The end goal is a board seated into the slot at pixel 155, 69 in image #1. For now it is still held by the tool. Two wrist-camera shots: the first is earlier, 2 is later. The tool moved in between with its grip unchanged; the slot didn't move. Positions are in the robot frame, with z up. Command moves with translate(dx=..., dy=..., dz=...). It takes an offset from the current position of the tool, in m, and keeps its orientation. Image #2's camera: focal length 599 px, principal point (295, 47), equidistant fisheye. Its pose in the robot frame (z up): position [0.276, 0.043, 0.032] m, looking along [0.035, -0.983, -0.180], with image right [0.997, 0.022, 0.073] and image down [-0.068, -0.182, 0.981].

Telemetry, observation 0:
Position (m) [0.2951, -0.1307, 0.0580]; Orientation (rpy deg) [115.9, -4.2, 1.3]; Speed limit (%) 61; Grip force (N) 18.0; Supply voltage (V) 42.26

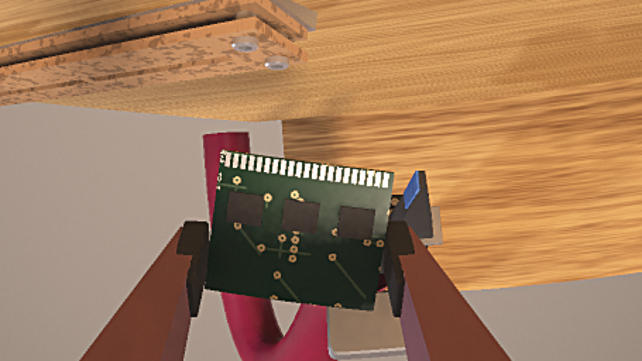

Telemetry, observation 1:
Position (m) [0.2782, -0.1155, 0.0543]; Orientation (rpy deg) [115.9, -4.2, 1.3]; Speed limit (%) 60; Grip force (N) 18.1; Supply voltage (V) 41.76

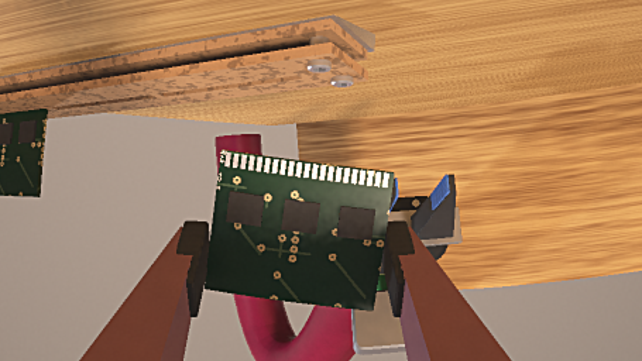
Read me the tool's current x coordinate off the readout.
0.2782
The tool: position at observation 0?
[0.2951, -0.1307, 0.0580]
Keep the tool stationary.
translate(dx=0.0000, dy=0.0000, dz=0.0000)
